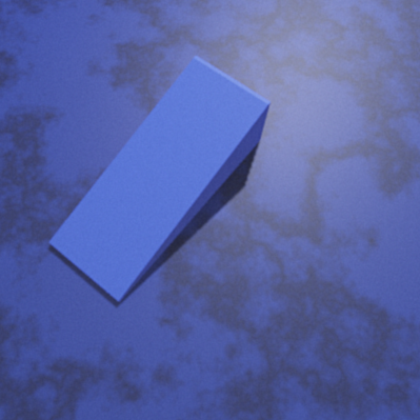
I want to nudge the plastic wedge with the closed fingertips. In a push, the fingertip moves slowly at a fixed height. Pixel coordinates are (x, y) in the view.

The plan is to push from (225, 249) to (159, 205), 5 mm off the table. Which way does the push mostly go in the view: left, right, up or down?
left

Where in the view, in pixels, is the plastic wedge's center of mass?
(180, 157)

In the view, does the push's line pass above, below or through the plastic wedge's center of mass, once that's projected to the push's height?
Below it

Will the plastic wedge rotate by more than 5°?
Yes
